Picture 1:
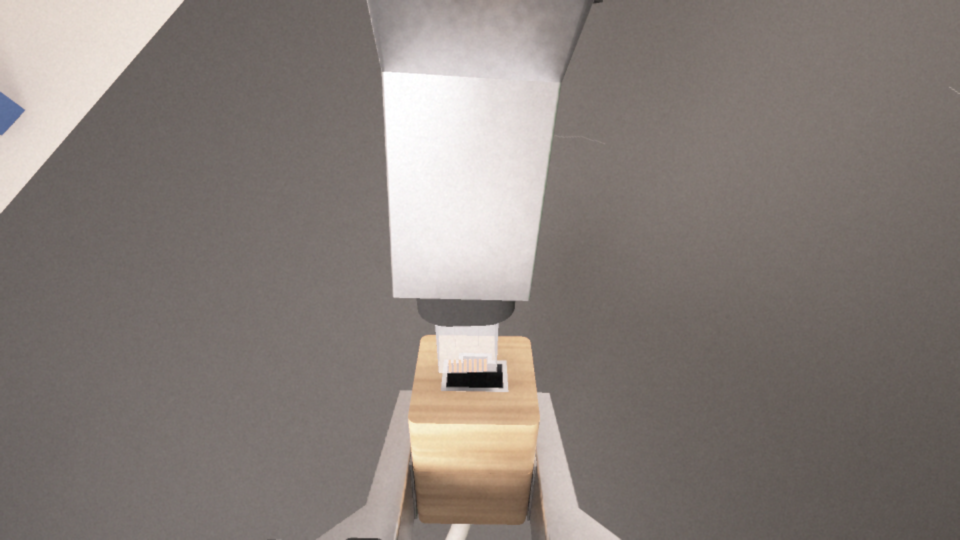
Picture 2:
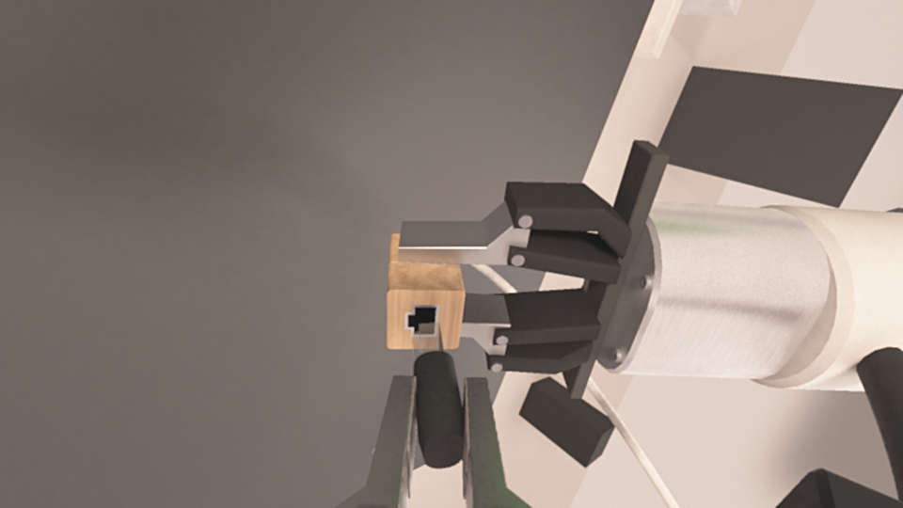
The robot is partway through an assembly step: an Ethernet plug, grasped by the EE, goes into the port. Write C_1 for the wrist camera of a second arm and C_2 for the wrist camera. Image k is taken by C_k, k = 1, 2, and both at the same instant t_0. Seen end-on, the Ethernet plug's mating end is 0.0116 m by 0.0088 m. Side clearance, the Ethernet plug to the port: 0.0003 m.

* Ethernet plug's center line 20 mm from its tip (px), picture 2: x=435, y=384
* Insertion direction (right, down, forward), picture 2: [-0.09, -0.53, 0.85]
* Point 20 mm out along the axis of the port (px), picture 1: x=476, y=301
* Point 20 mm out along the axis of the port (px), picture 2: x=427, y=365
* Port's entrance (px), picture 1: x=474, y=375
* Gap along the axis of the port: 5.6 mm
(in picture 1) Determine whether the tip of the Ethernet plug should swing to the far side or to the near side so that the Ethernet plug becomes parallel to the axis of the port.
Near side
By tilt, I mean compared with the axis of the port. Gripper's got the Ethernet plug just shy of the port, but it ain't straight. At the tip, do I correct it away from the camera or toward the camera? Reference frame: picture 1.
Toward
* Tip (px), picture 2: x=429, y=336
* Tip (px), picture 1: x=467, y=360
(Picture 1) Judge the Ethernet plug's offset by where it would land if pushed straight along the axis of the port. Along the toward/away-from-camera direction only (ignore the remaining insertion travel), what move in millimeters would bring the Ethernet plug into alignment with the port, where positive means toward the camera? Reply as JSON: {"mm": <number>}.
{"mm": -1.2}
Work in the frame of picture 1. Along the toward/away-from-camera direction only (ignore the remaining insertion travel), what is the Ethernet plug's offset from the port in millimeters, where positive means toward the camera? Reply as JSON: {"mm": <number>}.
{"mm": 1.2}
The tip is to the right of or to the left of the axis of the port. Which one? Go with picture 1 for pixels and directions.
Left
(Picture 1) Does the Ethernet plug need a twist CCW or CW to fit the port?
It needs a 3° twist CW.
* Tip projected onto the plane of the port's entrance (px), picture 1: x=467, y=379
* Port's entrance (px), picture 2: x=424, y=321
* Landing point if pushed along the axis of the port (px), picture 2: x=428, y=324
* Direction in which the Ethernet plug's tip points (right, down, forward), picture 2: [-0.13, -0.54, 0.83]
